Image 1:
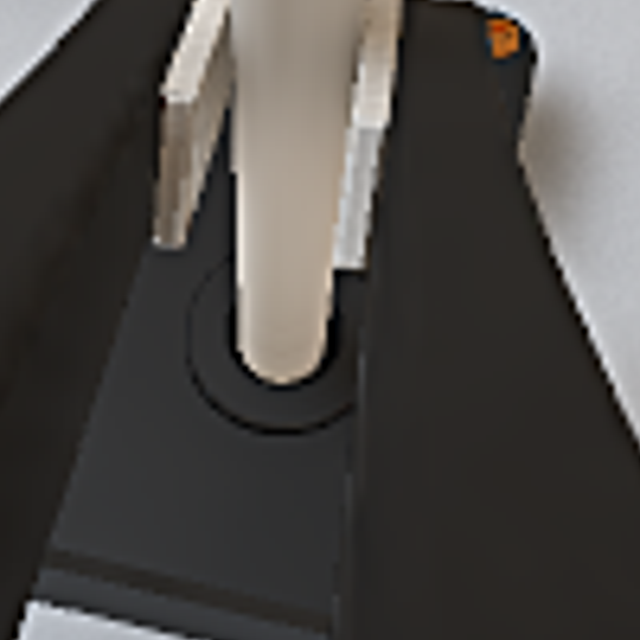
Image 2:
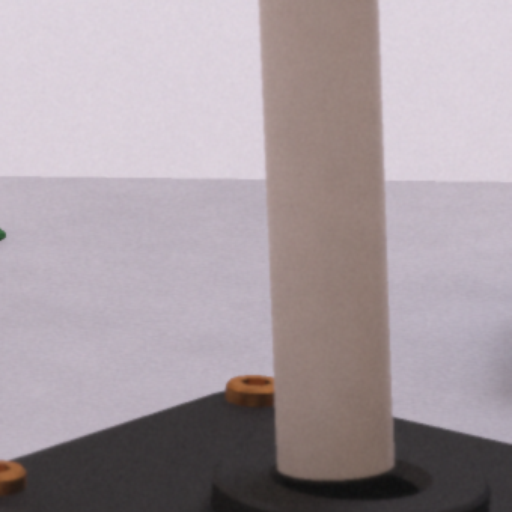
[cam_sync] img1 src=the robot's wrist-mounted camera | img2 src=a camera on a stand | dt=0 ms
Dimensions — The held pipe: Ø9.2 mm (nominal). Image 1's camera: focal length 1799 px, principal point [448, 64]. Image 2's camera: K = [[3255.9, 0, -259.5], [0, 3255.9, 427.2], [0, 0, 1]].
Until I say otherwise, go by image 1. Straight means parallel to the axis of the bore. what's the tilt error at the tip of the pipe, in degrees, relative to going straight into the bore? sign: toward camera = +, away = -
-6°
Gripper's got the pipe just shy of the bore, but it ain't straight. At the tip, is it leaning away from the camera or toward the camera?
Away
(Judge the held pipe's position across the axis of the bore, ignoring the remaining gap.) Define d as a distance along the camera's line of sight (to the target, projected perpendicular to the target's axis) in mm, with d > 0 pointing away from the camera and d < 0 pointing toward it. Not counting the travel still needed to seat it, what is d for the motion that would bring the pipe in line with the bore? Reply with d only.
1.4
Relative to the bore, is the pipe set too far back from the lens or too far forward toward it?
Too far forward toward the lens, 1.4 mm.
